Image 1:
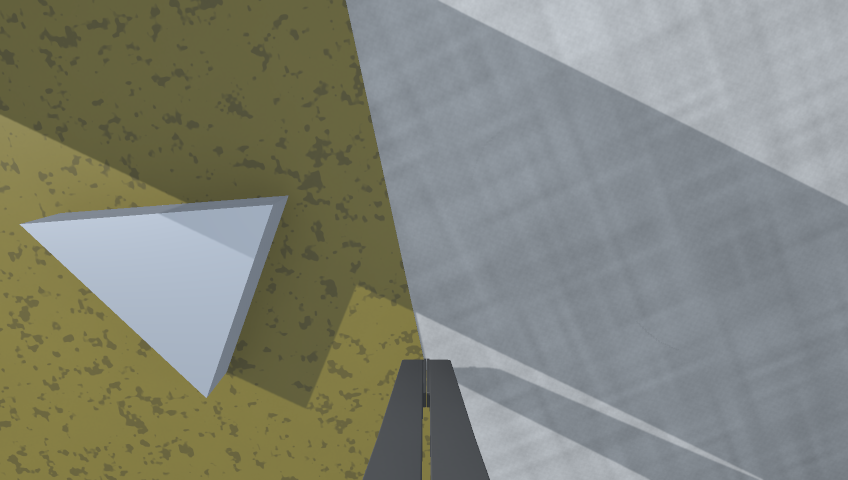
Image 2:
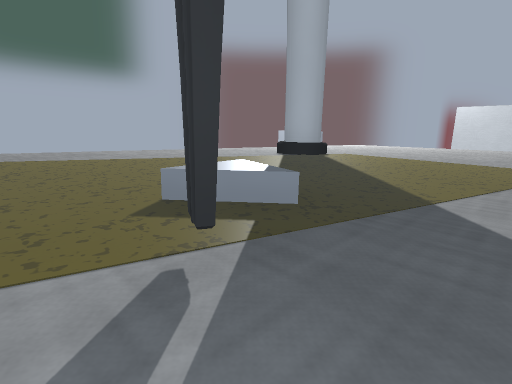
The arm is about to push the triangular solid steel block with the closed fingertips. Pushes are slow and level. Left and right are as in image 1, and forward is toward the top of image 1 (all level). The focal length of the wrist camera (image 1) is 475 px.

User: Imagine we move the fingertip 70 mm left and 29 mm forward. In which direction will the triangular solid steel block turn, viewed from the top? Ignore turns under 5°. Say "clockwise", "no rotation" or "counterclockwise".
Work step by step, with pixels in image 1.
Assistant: The push goes from (426, 365) to (196, 279).
In image 1, it goes mostly left.
The center of mass is at (180, 271).
The push's line passes through the center of mass.
Pushing left, through the center of mass, slides it with almost no turn.
Answer: no rotation
